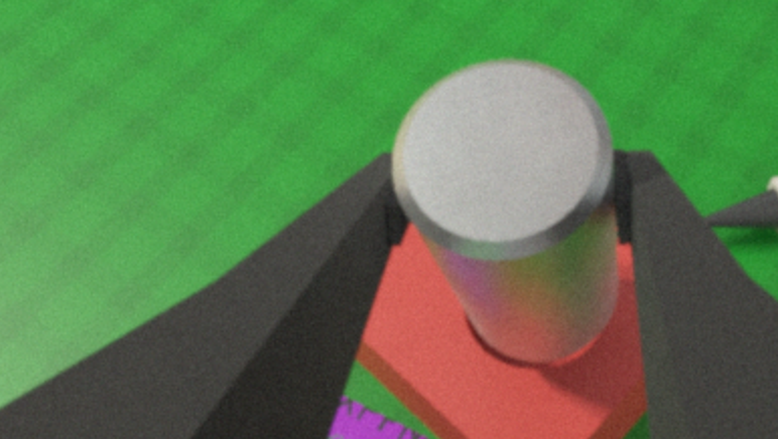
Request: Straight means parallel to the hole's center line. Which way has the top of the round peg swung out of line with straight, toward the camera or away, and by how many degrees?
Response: Toward the camera, 9.8°
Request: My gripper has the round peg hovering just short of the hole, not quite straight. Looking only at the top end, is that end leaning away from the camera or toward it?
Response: Toward the camera.
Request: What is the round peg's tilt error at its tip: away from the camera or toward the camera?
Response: The tip is off by 9.8° away from the camera.
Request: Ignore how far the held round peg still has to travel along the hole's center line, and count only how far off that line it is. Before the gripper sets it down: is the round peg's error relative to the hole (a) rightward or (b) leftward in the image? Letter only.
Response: a
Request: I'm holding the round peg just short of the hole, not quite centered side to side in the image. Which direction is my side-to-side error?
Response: Rightward.
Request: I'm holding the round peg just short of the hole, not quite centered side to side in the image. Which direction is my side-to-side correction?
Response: Leftward.
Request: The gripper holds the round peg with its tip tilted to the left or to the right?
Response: The tip is tilted to the right.
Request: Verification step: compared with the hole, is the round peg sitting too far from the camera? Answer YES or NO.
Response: NO
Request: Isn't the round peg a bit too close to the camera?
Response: Yes
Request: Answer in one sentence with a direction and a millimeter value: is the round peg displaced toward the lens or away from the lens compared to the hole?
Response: It is displaced 3 mm toward the lens.
